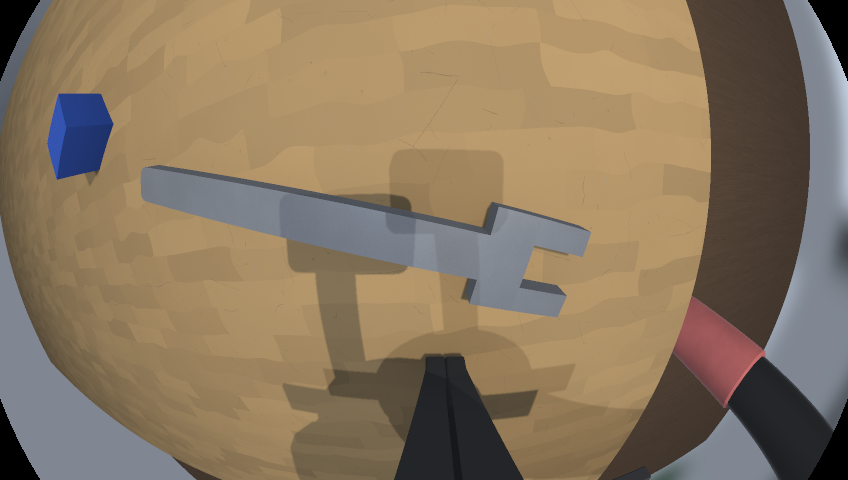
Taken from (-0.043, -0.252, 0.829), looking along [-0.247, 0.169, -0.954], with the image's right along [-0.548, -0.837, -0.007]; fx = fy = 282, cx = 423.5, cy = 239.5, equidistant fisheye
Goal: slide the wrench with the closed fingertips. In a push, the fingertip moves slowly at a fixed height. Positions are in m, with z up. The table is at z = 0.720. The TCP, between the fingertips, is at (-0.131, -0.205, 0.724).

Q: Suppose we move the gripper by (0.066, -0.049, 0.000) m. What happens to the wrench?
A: It slides, and turns counterclockwise by about 20° (seen from above).

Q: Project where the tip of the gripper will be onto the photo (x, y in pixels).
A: (462, 201)

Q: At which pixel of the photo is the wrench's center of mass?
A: (337, 222)

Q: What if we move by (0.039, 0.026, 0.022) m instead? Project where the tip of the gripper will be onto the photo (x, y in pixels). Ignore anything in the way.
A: (342, 369)
